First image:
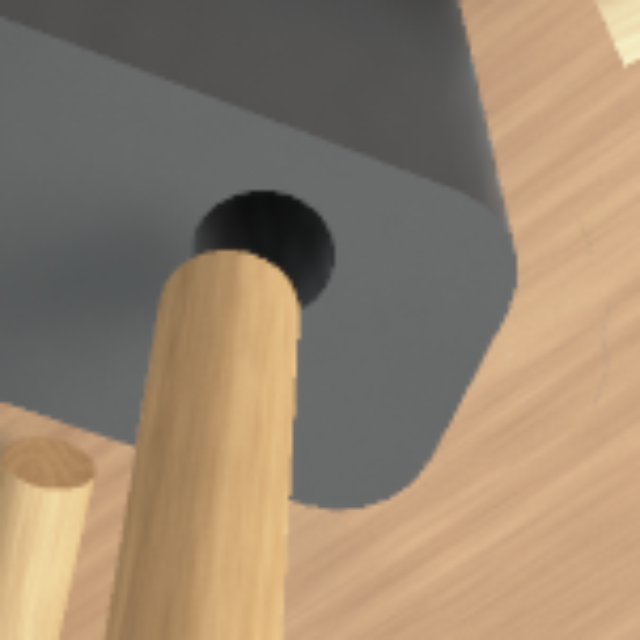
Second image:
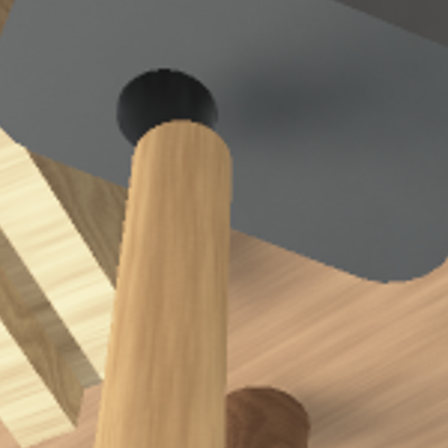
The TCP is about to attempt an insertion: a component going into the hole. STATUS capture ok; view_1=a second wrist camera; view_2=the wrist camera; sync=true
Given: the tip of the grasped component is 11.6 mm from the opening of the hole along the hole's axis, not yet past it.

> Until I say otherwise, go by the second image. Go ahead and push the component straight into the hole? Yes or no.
No. Tilt the component's tail end 2° left and 2° away from the camera, pivoting on its tip. Shift the component 3.0 mm left. Then guide it straight in.
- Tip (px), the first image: [228, 312]
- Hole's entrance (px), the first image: [262, 256]
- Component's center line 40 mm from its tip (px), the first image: [198, 589]
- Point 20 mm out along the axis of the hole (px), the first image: [262, 363]
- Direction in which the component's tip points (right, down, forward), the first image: [0.02, -0.52, 0.85]
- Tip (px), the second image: [182, 164]
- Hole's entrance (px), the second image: [166, 114]
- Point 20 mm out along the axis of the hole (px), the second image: [151, 197]
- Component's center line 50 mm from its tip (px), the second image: [161, 422]
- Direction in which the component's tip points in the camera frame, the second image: [0.02, -0.52, 0.85]
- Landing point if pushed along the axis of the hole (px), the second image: [189, 117]
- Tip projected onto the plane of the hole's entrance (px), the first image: [230, 252]

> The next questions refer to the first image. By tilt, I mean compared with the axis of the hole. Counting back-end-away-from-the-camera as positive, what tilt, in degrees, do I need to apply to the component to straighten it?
-2 degrees

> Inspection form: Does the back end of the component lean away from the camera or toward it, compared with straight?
The back end leans 2° away from the camera.

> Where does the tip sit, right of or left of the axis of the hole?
Left

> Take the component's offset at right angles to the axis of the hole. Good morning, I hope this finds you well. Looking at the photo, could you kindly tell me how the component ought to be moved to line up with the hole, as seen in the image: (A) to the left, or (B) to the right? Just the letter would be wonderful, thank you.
B
